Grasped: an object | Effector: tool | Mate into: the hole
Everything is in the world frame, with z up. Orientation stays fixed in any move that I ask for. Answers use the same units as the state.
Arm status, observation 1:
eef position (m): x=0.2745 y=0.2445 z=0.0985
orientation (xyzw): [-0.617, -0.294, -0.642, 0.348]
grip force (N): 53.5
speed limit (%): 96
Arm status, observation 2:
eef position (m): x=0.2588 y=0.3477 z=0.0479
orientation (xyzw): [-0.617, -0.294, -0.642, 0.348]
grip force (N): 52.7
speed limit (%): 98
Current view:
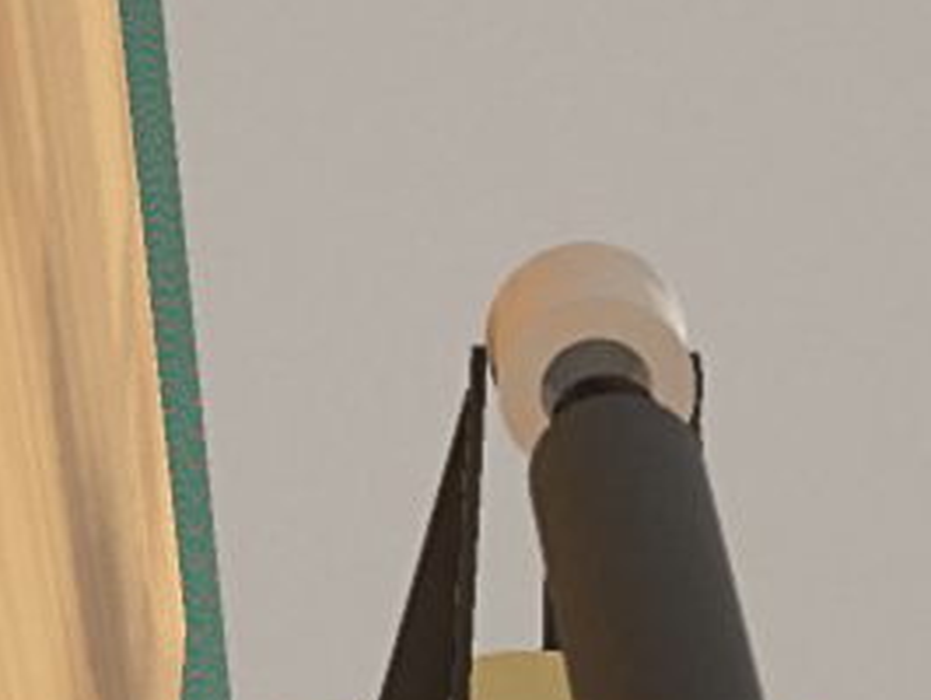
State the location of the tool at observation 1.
x=0.2745 y=0.2445 z=0.0985
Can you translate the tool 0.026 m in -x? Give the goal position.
x=0.2328 y=0.3477 z=0.0479
